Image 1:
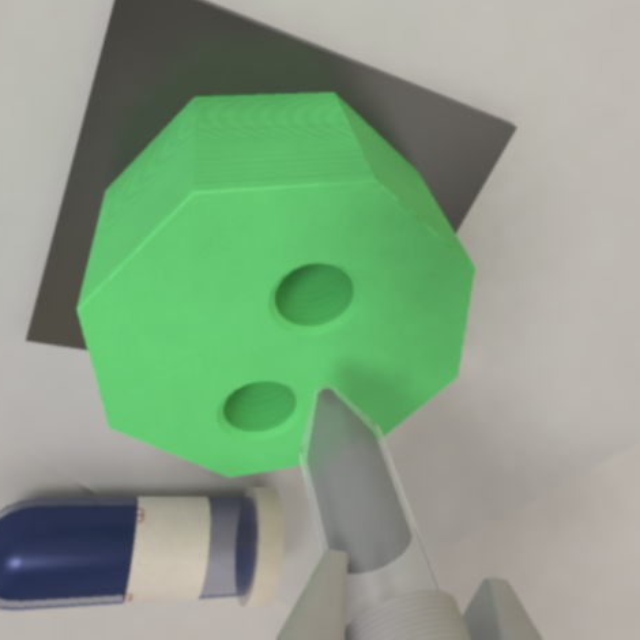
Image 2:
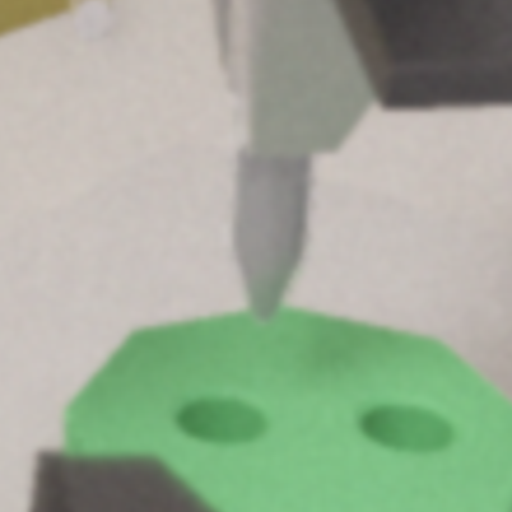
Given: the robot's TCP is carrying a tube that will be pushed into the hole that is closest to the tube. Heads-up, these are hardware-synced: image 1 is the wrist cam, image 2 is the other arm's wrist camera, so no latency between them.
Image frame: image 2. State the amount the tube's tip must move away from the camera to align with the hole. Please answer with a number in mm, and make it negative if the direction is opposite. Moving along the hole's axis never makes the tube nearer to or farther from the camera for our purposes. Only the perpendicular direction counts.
-1

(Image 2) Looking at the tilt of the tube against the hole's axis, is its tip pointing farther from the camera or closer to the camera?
Closer
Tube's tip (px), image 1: (324,391)
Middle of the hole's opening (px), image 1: (315,300)
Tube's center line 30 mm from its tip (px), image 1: (374,554)
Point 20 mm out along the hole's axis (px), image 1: (333,375)
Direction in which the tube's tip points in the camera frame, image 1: [-0.31, -0.54, 0.78]
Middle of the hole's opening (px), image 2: (222,414)
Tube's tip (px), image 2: (263,321)
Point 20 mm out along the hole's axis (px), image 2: (229,312)
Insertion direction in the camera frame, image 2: [0.03, 0.86, 0.50]
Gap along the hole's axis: 18 mm
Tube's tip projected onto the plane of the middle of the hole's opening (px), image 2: (255,412)
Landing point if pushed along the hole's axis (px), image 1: (309,323)
